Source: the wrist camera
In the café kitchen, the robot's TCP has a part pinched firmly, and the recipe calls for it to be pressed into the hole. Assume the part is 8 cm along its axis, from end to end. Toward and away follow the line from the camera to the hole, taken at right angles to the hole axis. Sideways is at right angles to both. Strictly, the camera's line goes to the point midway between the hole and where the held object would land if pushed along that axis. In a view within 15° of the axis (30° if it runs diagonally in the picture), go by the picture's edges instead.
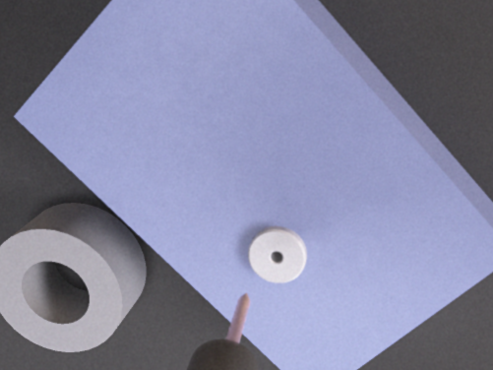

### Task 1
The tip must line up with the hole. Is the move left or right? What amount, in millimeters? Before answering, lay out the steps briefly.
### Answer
Tip at (246, 293), hole at (276, 257)
Gap along the axis ≈ 17.5 mm
Pushed straight in, it lands at (262, 258)
Its miss has a component of 12.6 px left
Scale that way ≈ 4.53 px/mm
Offset = 12.6 / 4.53 = 2.8 mm
Final answer: right, 2.8 mm
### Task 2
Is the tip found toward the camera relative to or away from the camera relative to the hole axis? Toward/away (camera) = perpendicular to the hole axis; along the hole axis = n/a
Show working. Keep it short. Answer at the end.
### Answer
Tip at (246, 293), hole at (276, 257)
Gap along the axis ≈ 17.5 mm
Pushed straight in, it lands at (262, 258)
Its miss has a component of 6.4 px away from the camera
Scale that way ≈ 4.05 px/mm
Offset = 6.4 / 4.05 = 1.6 mm
Final answer: away
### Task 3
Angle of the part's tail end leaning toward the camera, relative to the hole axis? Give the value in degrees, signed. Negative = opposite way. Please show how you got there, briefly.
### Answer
If it were straight, the part would be seen about 29° from end-on
It's seen about 26° from end-on
Its tail end leans 29 - 26 = 3° toward the camera, so its tip points away from the camera
Final answer: 3
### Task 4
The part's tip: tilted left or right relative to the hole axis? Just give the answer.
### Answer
left
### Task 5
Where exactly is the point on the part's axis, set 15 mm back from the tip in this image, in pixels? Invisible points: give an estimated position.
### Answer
(236, 328)
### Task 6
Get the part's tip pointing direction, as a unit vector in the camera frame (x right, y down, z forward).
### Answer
[0.04, -0.43, 0.90]
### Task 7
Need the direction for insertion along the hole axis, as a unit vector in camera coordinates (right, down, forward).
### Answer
[0.12, -0.46, 0.88]
